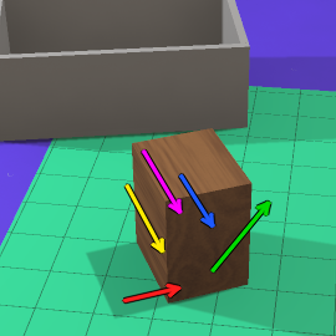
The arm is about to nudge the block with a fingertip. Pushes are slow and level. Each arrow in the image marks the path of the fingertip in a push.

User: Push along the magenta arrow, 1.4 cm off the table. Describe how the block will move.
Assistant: It slides along with almost no turn.
